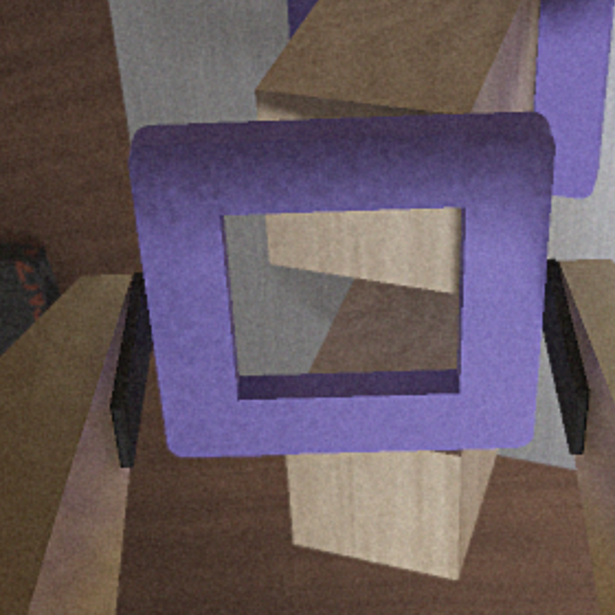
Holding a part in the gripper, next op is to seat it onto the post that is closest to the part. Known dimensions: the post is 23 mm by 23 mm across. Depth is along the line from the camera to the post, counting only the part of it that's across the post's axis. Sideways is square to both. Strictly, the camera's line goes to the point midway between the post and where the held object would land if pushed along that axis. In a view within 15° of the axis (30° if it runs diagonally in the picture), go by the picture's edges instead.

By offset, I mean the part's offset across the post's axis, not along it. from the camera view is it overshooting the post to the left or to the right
to the right

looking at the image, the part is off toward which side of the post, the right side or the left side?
the right side

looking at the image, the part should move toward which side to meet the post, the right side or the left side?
the left side

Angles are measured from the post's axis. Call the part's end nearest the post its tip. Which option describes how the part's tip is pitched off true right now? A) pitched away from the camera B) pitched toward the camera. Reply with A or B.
A

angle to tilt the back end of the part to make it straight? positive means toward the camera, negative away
-9°

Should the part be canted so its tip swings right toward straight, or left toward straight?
Right

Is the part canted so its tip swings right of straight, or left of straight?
Left

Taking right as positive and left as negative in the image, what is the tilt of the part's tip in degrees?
-16°

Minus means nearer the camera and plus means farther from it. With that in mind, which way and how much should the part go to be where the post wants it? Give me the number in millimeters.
-6.6 mm
